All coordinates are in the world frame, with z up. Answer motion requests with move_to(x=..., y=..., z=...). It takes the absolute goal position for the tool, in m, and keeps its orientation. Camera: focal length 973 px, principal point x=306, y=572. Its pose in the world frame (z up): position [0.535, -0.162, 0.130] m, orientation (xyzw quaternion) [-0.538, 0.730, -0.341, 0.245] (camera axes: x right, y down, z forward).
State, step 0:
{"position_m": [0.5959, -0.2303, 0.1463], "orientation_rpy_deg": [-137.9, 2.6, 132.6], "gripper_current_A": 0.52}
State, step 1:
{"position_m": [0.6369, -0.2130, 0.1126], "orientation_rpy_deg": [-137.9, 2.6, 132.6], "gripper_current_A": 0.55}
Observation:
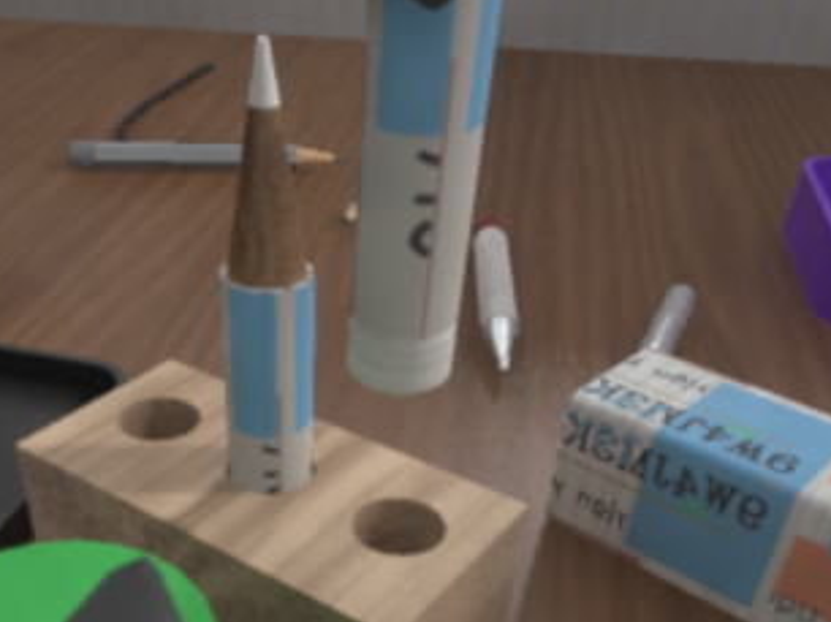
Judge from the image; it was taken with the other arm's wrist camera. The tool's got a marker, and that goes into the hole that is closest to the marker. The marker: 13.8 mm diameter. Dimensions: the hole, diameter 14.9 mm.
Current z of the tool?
0.1126

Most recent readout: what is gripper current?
0.55 A

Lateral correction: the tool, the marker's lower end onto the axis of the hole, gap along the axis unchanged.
move_to(x=0.6392, y=-0.2161, z=0.1126)

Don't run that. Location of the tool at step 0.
[0.5959, -0.2303, 0.1463]
